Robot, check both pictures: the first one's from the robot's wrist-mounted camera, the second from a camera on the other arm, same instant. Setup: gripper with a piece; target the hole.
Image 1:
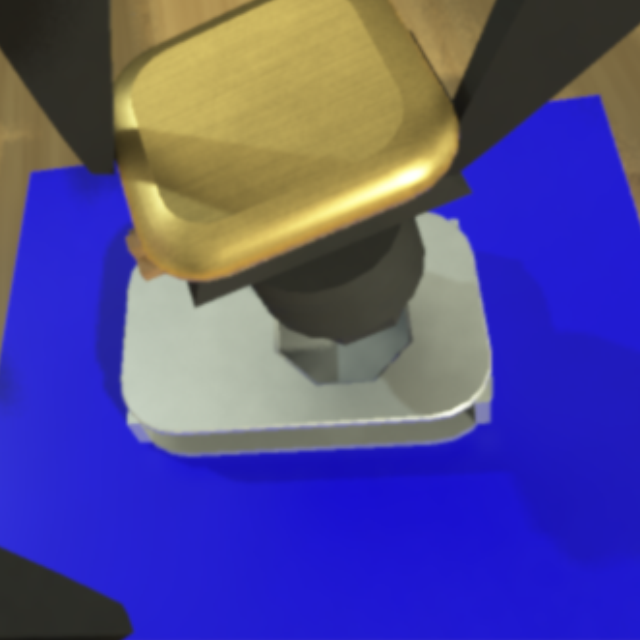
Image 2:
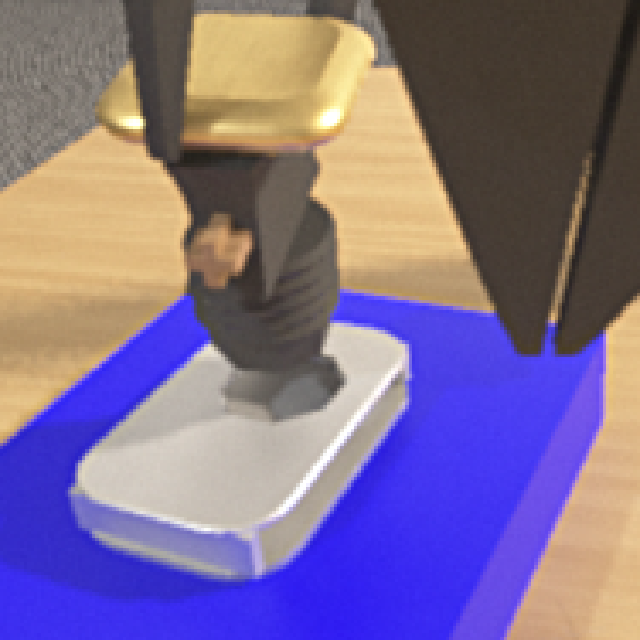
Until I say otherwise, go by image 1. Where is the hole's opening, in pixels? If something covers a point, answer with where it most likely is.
x=340, y=321
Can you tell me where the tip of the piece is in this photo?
x=348, y=283
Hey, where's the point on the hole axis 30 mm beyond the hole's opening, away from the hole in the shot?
x=322, y=251
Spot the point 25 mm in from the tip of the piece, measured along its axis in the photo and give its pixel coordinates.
x=323, y=233
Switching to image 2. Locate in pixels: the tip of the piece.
x=271, y=337
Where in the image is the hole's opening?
x=282, y=384
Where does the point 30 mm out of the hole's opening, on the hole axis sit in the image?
x=265, y=279
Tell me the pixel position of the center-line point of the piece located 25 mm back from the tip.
x=262, y=253
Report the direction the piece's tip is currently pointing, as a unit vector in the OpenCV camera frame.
[0.01, 0.79, 0.62]
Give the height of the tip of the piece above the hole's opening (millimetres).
11.4 mm
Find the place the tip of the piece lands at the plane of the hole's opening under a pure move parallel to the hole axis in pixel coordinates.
x=278, y=374
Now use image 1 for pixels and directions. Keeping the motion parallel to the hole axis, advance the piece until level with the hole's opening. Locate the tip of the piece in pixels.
x=354, y=308
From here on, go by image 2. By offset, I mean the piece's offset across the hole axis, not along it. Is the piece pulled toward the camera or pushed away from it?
pushed
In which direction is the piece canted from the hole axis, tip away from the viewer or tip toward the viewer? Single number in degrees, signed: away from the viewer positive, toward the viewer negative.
+8
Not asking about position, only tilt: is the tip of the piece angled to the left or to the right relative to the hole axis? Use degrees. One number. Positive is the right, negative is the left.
-2
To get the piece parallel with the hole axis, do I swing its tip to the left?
no
